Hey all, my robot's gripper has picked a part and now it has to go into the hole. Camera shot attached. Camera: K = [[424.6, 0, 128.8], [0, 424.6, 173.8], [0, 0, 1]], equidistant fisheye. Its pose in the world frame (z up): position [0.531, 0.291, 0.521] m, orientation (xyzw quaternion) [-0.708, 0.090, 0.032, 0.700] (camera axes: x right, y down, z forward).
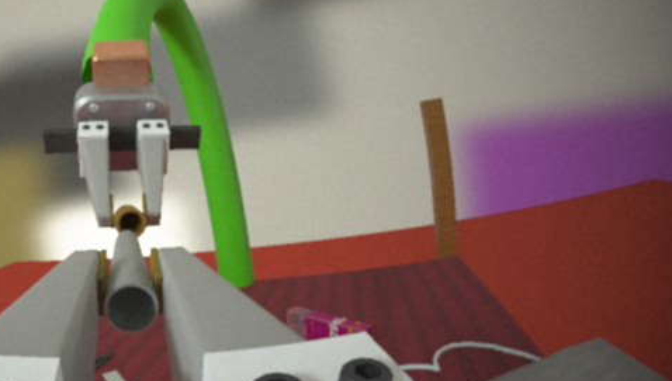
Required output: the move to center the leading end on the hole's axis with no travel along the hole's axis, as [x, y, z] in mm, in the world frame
[3.6, 0.1, 5.2]

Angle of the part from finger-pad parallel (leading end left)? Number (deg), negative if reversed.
0

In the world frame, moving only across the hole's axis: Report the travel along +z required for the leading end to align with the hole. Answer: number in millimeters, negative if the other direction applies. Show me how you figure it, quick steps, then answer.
Move right ≈ 2.7 mm, along [0.98, -0.04, -0.17]
Move down in the image ≈ -5.8 mm, along [-0.17, -0.04, -0.98]
z: 2.7 × -0.17 + -5.8 × -0.98 = 5.2 mm
So: 5.2

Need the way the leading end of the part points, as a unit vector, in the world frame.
[0.06, 1.00, -0.05]

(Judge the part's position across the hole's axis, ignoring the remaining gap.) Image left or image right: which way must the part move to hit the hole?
Image right

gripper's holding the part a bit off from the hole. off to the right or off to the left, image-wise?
to the left

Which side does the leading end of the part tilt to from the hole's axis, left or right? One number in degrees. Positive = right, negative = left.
2

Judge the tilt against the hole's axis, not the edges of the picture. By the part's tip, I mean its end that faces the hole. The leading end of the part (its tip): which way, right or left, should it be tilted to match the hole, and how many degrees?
Left, 2°

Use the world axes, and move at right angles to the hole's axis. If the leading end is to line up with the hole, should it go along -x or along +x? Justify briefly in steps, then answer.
Move right ≈ 2.7 mm, along [0.98, -0.04, -0.17]
Move down in the image ≈ -5.8 mm, along [-0.17, -0.04, -0.98]
x: 2.7 × 0.98 + -5.8 × -0.17 = 3.6 mm
So: +x

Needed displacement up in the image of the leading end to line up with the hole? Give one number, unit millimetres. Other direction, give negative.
5.8

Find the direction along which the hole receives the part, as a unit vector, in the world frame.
[0.03, 1.00, -0.04]
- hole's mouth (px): (130, 223)
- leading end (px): (126, 243)
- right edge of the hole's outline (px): (143, 223)
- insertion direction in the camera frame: [-0.05, 0.03, 1.00]
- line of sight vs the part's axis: 7 deg

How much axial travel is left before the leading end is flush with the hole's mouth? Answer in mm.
Can't tell exactly from nearly end-on: roughly 5 to 25 mm. A side view would settle it.
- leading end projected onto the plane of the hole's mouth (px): (124, 236)
